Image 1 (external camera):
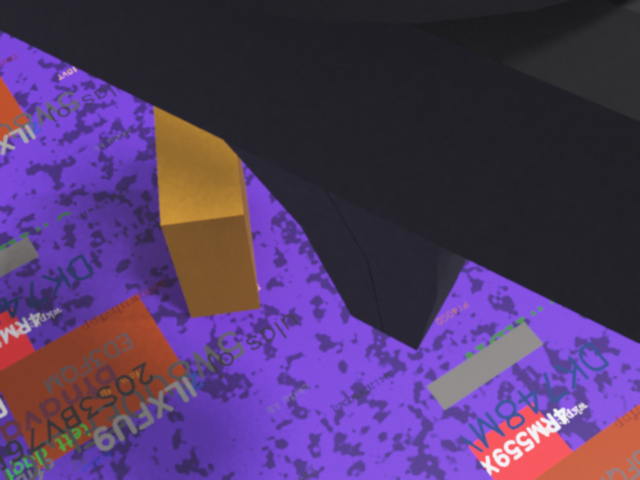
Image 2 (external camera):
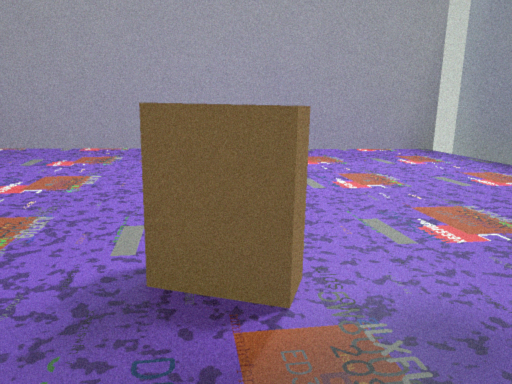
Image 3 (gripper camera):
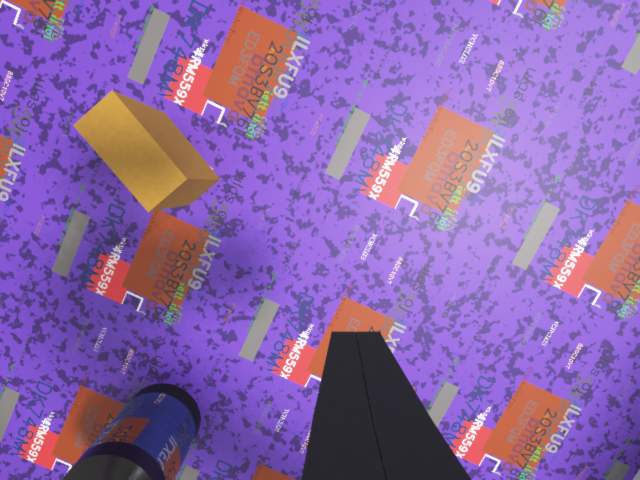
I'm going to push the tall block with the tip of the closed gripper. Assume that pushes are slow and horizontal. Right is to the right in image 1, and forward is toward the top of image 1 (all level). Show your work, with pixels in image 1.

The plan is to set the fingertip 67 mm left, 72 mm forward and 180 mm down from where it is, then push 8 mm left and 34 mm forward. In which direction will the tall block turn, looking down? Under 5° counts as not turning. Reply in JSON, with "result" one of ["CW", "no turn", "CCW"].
Center of mass: (209, 205)
Path: (207, 342) to (194, 270)
Looking along the push, its line passes 12 mm left of the center of mass.
Pushing on the left turns it clockwise.
Answer: {"result": "CW"}
